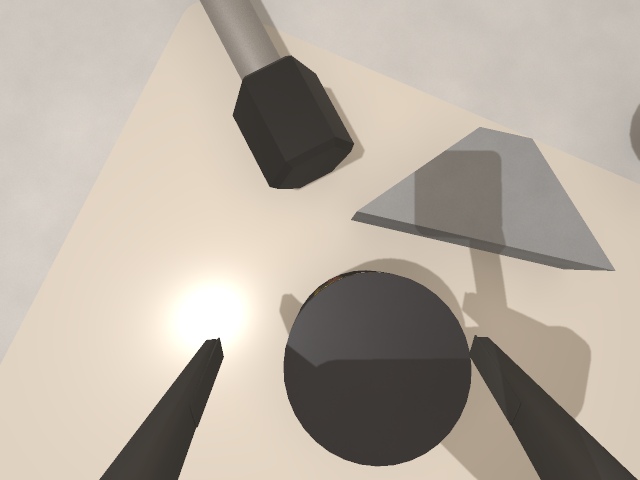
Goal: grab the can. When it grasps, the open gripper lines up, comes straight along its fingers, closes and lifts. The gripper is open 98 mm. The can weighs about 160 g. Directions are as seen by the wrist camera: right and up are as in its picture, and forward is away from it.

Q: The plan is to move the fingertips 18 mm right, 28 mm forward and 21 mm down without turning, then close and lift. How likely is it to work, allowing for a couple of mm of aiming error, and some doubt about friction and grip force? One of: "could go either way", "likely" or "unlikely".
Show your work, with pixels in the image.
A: Open fingertips: (277, 368) and (478, 367)
Their height above the table: 24 mm
Way in: clear.
The fingers overlap it by 16 mm from their tips.
Width at the pads: 84 mm
Once gripped, the pads press on it head-on.
Weight: about 160 g
Center of mass: (370, 354)
The pads can hold that.
Answer: likely

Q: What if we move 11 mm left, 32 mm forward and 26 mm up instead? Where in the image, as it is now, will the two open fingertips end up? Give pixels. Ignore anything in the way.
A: (221, 272) and (415, 270)

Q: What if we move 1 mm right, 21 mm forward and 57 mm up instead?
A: (240, 207) and (450, 205)
